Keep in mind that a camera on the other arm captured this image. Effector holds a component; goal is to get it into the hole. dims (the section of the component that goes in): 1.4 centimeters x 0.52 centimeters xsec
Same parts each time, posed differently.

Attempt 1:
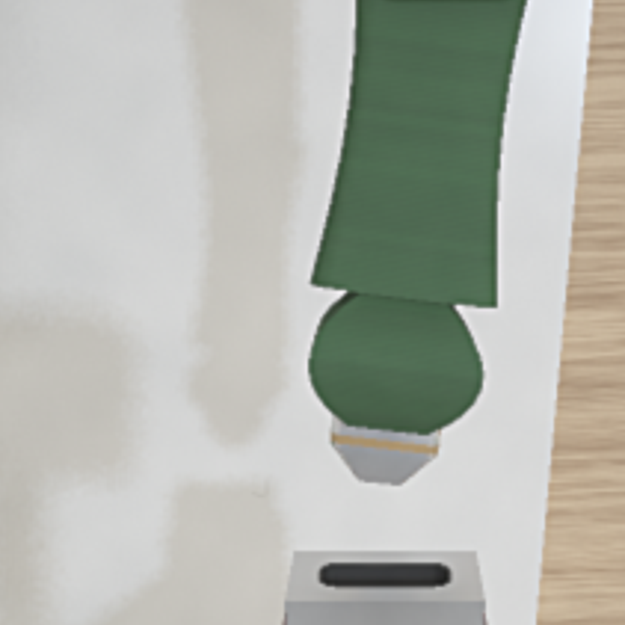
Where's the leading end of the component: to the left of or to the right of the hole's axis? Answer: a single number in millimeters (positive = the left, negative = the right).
+1
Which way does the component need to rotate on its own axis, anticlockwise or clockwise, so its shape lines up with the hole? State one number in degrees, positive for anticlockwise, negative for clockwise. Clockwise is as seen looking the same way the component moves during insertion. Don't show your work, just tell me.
0
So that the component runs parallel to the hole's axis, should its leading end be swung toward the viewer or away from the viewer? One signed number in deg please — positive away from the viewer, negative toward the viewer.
+3
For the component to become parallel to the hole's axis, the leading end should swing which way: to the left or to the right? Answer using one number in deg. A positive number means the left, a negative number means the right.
-7
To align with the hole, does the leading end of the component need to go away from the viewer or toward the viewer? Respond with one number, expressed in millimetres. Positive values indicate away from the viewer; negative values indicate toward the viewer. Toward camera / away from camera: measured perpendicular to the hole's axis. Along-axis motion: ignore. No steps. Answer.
-15
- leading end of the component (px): (379, 481)

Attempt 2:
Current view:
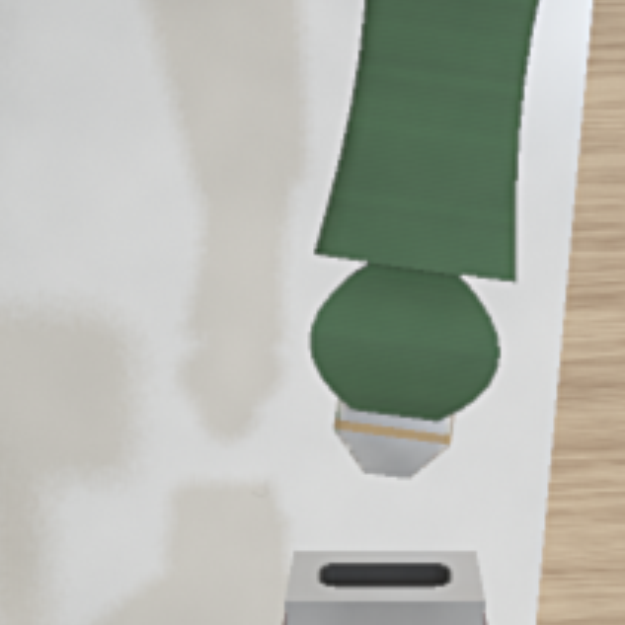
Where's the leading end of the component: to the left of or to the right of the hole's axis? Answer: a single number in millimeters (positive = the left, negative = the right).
0
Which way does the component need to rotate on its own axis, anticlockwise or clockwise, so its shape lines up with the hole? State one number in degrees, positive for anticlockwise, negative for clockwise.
+2
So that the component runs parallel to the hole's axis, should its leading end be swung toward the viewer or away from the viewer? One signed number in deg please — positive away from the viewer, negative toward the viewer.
+7
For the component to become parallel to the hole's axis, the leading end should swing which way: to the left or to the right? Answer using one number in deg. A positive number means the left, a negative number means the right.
-8
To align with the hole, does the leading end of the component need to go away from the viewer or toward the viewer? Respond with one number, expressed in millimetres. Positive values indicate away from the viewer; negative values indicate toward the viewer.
-5
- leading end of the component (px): (386, 474)

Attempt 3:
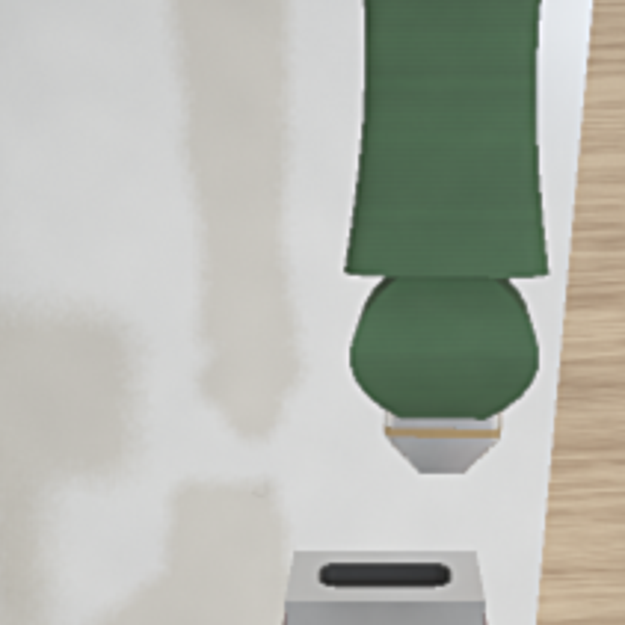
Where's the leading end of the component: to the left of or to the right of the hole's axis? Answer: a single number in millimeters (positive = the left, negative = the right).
-7
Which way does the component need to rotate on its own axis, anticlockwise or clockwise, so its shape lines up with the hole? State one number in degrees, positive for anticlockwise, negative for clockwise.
+3
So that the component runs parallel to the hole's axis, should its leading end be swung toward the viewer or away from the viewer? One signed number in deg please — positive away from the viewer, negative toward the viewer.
0
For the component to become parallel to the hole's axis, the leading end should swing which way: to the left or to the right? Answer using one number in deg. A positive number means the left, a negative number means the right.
0
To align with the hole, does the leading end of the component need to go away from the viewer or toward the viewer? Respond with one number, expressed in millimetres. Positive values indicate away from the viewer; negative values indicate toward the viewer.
-8
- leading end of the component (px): (441, 471)

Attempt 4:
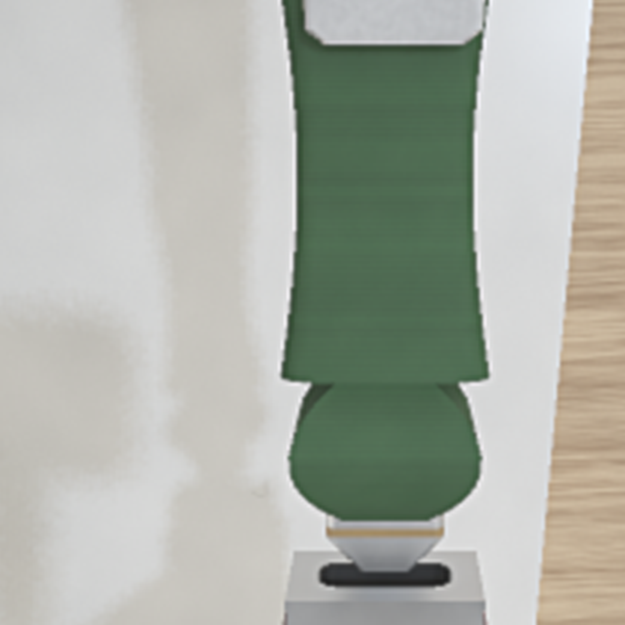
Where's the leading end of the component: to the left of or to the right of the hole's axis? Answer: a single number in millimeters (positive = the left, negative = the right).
0
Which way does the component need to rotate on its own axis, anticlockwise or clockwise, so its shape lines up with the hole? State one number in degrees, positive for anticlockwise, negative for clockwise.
0
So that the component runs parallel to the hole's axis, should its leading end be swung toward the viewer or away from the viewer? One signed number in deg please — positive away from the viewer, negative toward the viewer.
0
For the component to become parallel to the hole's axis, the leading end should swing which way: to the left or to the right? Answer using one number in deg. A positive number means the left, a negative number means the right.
0
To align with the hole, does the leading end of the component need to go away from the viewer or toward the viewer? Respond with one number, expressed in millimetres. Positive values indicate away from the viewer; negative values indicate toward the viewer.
0
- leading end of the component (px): (385, 568)

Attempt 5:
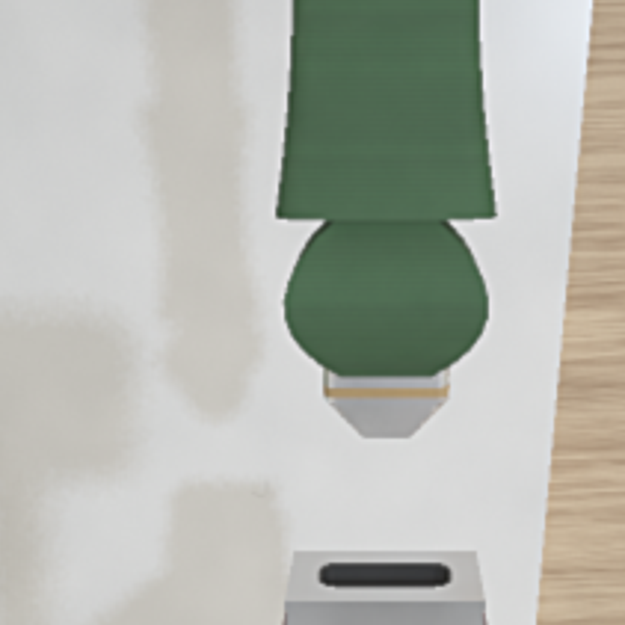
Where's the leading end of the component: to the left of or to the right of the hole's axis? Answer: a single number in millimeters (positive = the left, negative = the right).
0
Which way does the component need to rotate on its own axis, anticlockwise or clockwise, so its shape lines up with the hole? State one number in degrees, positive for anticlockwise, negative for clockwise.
0
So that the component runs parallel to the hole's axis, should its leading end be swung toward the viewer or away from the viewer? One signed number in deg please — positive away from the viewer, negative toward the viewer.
0
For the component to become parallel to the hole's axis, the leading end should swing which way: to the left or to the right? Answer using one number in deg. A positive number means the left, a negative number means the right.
0
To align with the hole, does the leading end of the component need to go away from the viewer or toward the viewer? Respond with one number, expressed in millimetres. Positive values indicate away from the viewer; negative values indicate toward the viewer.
0
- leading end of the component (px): (386, 434)

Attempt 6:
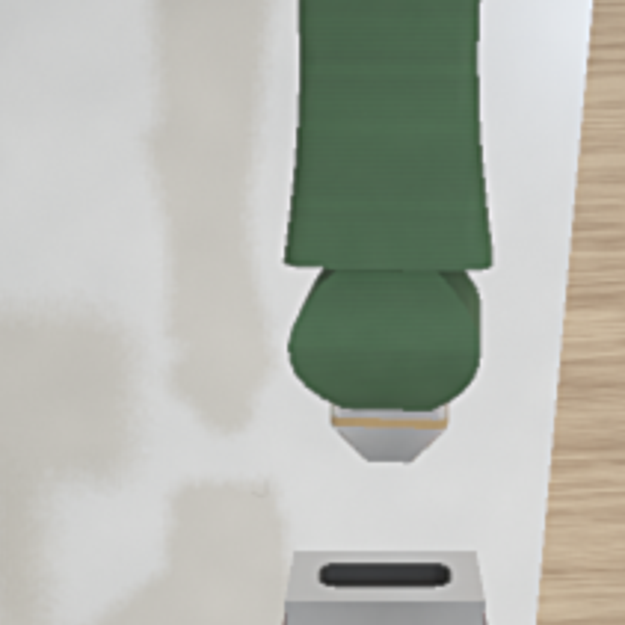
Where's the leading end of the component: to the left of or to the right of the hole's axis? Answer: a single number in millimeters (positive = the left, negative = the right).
-1
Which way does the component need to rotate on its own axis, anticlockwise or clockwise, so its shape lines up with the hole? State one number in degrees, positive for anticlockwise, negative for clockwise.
+4
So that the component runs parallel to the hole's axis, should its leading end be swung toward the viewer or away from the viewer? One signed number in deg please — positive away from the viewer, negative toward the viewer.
-5
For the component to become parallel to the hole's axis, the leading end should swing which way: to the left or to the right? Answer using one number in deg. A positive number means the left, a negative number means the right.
0
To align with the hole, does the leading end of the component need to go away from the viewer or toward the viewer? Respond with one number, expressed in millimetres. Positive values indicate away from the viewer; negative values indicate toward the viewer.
-7
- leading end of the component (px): (389, 458)

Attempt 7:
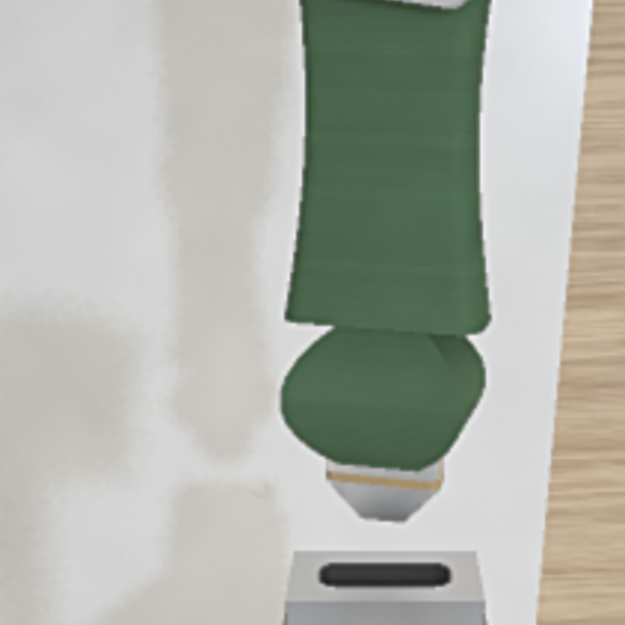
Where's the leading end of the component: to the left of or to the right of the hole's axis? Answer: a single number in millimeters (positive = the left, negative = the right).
0
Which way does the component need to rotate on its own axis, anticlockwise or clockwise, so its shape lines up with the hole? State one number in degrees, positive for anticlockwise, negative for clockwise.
+13
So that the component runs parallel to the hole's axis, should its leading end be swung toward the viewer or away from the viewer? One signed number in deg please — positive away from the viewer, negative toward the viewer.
0
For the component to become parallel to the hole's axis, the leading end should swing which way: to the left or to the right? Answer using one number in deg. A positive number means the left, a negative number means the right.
-1
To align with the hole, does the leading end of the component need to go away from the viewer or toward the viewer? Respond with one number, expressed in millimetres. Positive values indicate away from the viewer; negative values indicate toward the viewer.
-5
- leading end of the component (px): (383, 517)

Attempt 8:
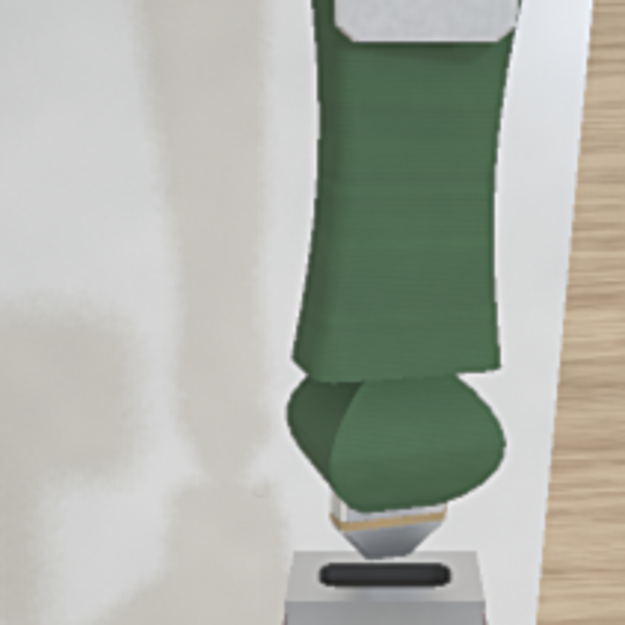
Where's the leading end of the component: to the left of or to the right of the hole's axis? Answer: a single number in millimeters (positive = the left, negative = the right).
0
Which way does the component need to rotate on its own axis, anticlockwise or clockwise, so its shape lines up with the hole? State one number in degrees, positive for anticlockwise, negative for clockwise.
-21
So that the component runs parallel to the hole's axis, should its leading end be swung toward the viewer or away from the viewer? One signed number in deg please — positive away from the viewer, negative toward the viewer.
-3
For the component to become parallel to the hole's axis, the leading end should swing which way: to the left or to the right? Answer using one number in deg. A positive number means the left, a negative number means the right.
-3
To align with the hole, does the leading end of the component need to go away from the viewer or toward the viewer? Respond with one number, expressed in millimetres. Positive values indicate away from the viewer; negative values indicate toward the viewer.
-3
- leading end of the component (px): (386, 554)
